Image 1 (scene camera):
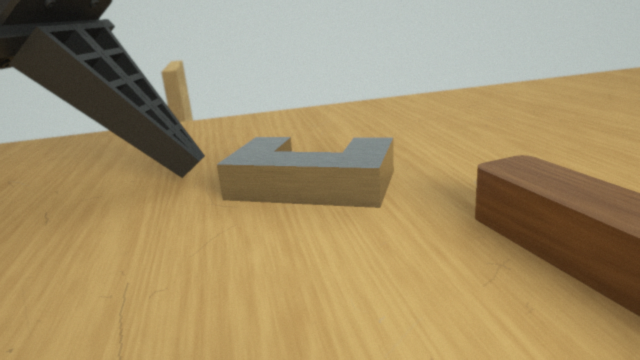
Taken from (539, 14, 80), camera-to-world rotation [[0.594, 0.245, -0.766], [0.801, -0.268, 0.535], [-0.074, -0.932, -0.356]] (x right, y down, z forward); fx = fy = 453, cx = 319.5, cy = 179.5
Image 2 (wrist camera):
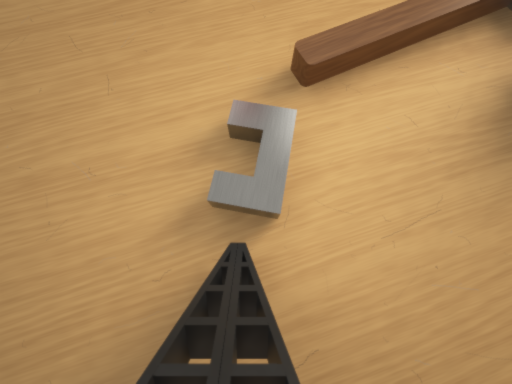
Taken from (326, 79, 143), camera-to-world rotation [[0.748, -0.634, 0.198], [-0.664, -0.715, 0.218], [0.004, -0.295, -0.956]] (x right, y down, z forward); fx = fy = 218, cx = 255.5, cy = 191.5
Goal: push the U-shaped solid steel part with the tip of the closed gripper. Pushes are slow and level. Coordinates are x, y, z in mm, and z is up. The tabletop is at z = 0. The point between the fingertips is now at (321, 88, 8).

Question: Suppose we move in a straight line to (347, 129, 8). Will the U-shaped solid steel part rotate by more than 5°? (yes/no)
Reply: yes
